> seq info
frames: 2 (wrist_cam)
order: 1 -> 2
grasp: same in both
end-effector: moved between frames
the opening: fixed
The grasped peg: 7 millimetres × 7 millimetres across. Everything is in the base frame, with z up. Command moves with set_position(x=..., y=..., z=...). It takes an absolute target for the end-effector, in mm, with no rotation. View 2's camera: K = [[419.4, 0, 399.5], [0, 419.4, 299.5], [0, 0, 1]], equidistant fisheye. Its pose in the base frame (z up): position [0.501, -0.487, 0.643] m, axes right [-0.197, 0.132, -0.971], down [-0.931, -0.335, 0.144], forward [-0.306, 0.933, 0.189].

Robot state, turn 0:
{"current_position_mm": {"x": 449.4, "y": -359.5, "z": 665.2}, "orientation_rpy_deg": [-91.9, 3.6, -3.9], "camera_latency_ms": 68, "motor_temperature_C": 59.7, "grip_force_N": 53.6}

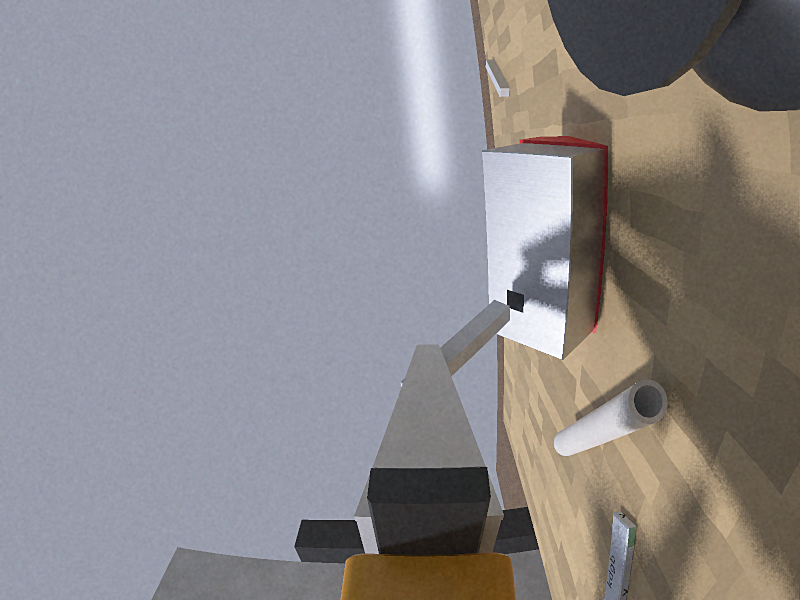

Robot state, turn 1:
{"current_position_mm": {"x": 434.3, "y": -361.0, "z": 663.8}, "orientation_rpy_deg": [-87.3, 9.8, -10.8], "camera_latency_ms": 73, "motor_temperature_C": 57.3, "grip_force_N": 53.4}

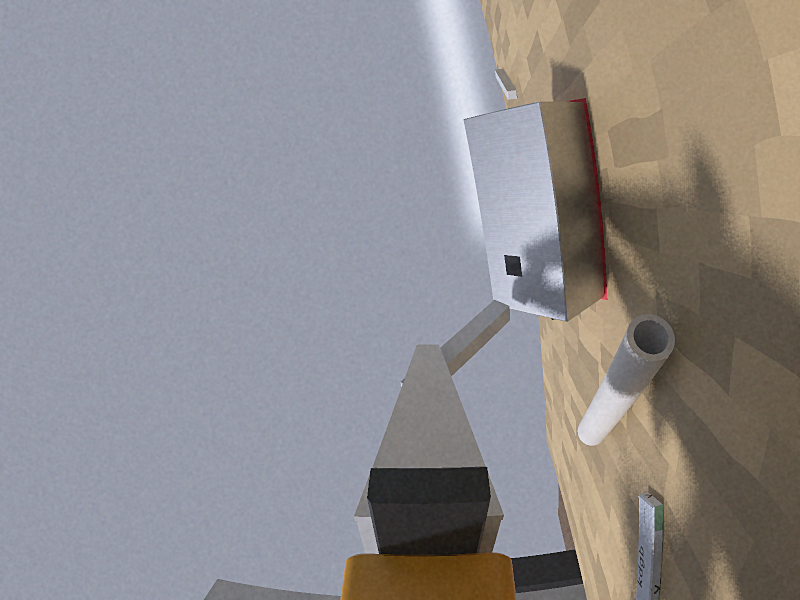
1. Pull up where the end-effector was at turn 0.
{"x": 449.4, "y": -359.5, "z": 665.2}
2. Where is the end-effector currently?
{"x": 434.3, "y": -361.0, "z": 663.8}
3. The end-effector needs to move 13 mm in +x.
set_position(x=447.3, y=-361.0, z=663.8)
